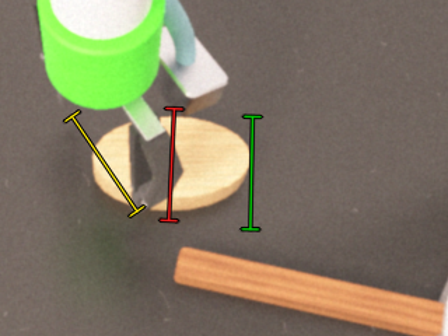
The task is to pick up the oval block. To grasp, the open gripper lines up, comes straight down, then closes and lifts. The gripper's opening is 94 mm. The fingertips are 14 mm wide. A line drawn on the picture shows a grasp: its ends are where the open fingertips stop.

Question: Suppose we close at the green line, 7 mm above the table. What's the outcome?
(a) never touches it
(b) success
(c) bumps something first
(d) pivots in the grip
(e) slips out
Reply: e
